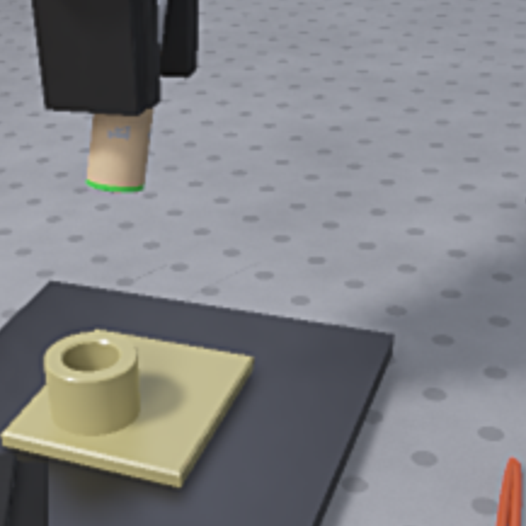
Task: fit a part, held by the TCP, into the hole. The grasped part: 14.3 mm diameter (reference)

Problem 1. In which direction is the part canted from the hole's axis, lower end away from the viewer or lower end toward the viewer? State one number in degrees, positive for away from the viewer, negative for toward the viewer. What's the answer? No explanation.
-10
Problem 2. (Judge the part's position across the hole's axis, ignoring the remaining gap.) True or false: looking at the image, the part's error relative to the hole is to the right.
True
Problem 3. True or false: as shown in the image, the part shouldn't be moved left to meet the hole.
False
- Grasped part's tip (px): (115, 187)
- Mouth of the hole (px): (90, 355)
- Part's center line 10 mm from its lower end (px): (119, 145)
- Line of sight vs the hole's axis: 59 degrees
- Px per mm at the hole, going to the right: 3.7
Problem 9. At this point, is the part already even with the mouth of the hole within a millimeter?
No
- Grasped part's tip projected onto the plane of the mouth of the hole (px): (124, 348)
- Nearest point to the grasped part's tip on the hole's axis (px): (77, 193)
